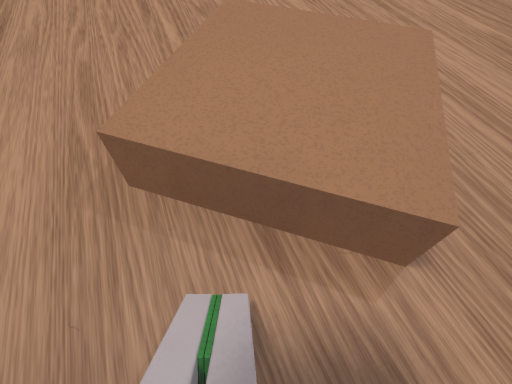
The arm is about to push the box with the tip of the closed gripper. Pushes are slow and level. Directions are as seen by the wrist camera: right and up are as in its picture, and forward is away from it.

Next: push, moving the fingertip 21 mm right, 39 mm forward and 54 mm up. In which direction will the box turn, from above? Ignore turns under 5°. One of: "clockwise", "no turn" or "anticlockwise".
no turn
